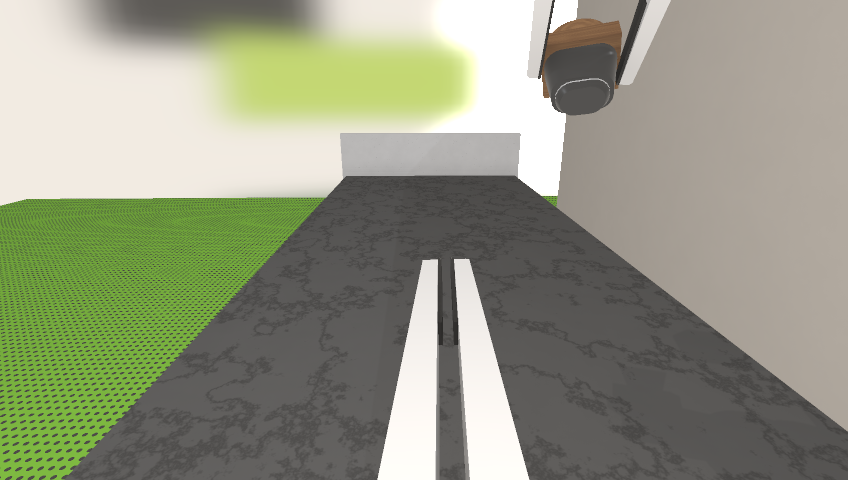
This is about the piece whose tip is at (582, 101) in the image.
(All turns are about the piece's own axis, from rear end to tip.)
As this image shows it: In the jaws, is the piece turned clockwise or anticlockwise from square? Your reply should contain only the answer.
Anticlockwise
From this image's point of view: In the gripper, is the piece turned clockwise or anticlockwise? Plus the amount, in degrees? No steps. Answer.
Anticlockwise, 13.7°
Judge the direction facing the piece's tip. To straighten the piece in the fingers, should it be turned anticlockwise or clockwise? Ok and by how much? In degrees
Clockwise, 13.7°
